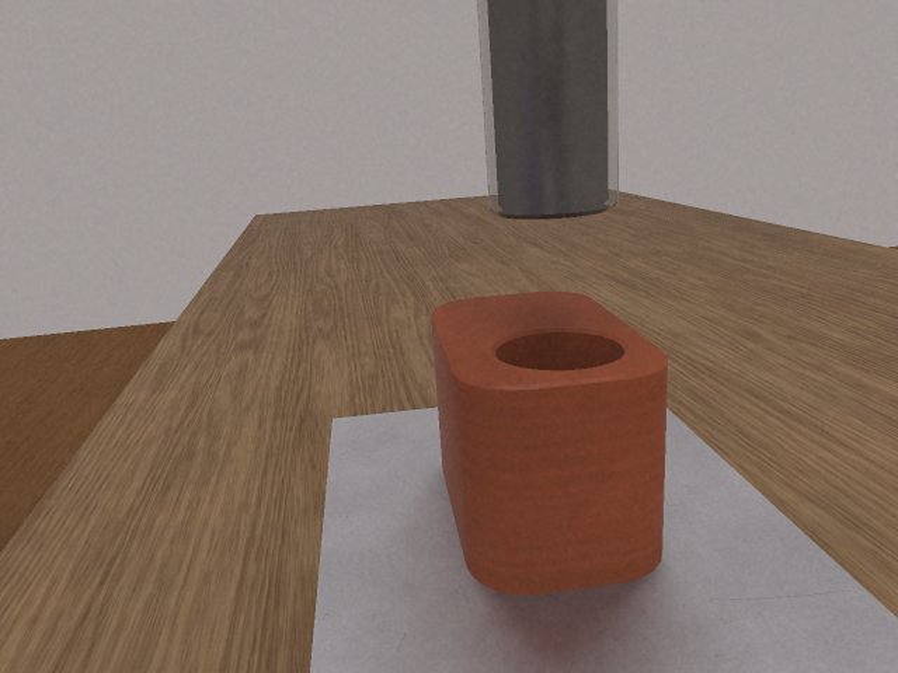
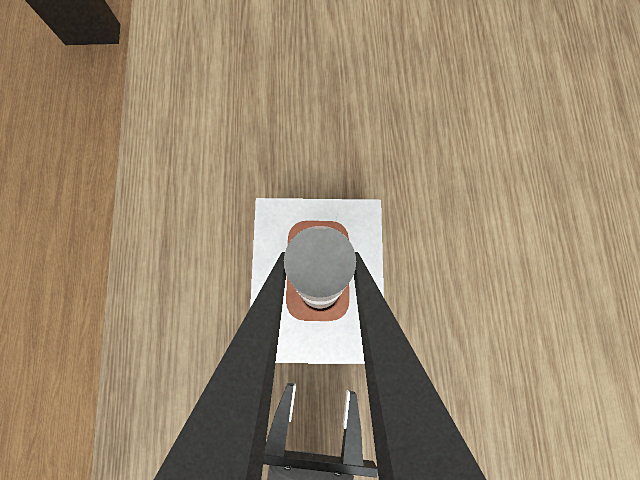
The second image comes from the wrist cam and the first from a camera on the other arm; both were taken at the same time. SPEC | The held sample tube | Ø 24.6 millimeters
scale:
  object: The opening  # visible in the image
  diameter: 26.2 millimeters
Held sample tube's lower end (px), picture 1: (553, 210)
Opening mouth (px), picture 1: (558, 347)
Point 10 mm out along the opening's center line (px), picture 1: (557, 300)
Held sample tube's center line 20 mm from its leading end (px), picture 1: (549, 101)
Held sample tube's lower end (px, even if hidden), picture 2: (319, 287)
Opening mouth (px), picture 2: (320, 290)
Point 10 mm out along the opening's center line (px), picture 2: (320, 289)
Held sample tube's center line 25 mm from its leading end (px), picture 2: (319, 282)
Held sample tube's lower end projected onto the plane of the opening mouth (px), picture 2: (319, 291)
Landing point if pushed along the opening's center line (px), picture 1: (555, 347)
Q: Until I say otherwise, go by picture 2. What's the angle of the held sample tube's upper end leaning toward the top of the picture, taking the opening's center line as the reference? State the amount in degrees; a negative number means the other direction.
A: 0
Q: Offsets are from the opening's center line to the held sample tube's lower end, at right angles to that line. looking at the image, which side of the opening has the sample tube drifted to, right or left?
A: left
